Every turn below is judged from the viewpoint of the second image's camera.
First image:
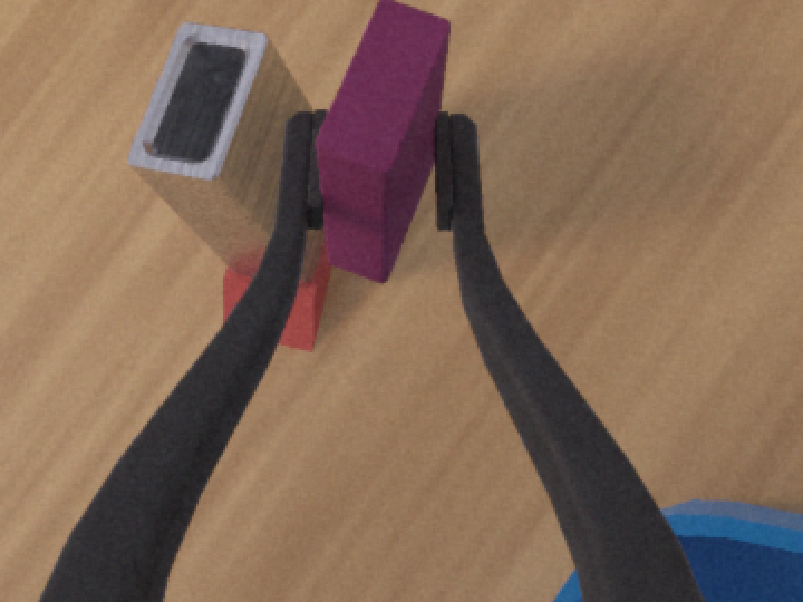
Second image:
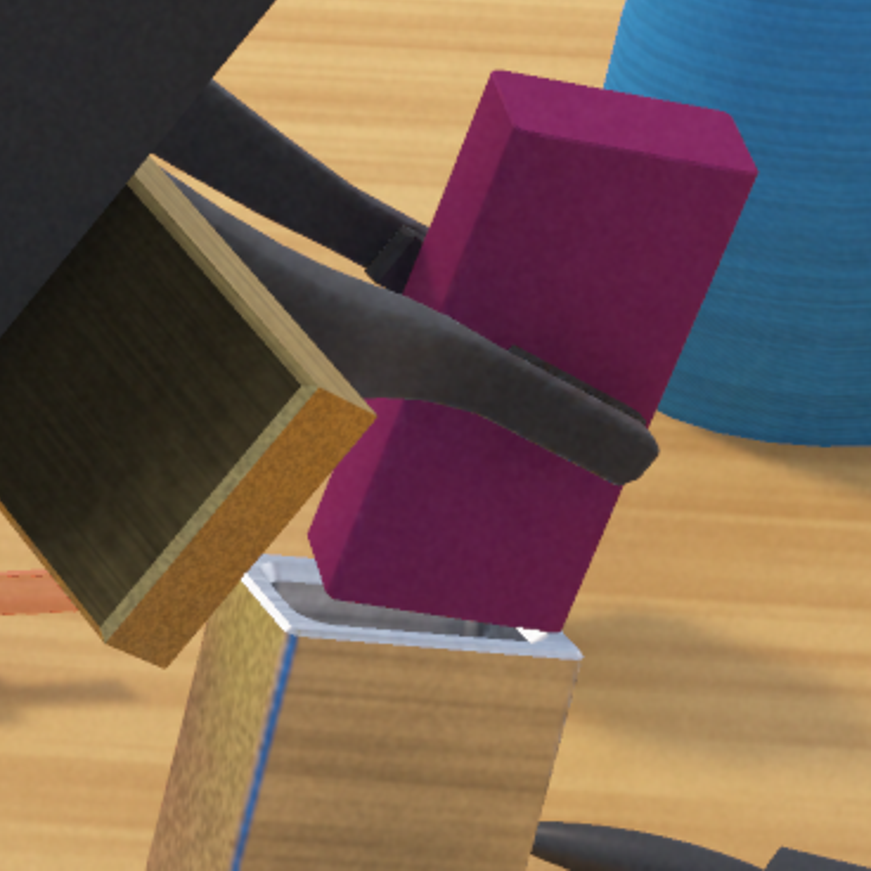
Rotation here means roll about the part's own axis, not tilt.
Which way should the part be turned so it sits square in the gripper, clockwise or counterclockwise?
counterclockwise

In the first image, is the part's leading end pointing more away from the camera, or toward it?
away
